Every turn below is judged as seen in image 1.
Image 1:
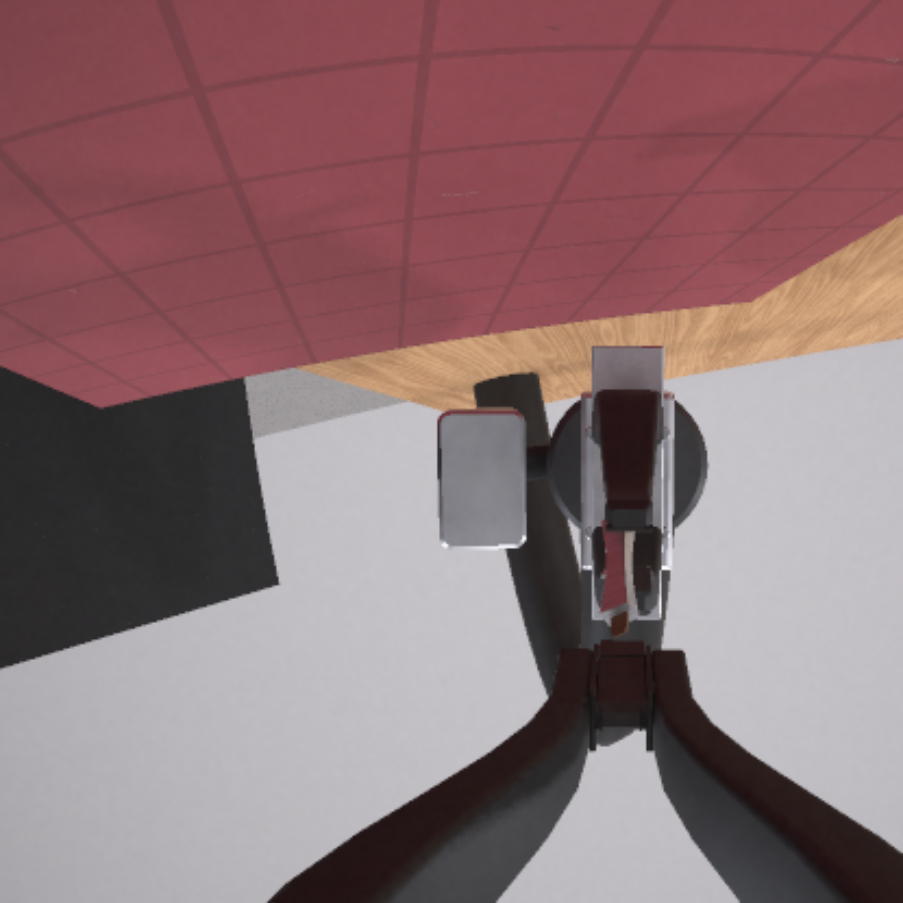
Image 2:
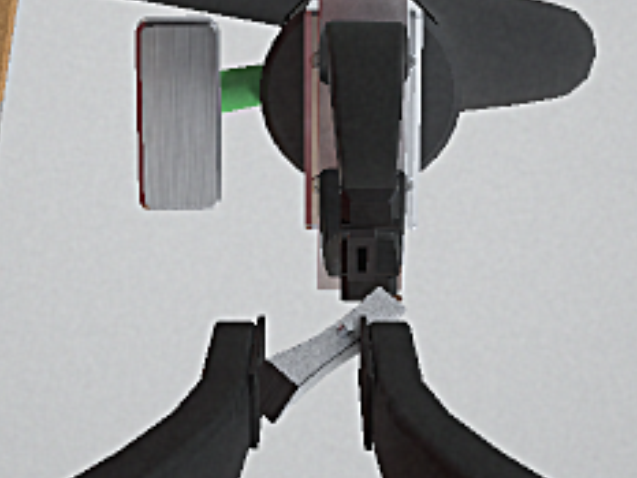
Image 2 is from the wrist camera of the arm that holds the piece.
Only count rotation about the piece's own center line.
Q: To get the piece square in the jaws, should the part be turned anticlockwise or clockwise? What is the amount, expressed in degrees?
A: clockwise, 31°
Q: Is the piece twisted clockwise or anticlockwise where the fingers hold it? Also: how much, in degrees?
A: anticlockwise, 31°
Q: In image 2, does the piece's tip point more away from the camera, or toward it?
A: away
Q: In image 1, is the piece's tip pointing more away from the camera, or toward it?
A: toward
